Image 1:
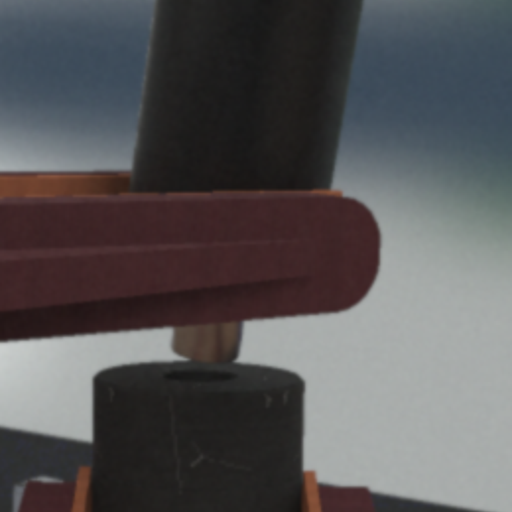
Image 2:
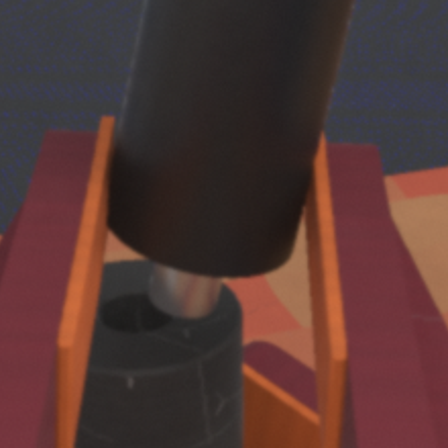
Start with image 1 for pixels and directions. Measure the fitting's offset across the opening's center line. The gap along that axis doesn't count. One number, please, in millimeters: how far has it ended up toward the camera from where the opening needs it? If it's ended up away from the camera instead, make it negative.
+5 mm
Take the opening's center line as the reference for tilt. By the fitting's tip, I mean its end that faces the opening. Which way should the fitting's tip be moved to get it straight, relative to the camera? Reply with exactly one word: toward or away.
toward
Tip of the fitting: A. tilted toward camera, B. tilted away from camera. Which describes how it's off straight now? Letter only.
B
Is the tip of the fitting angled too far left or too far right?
Too far left
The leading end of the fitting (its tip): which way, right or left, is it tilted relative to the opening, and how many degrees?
Left, 8°
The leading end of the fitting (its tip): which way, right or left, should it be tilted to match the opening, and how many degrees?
Right, 8°
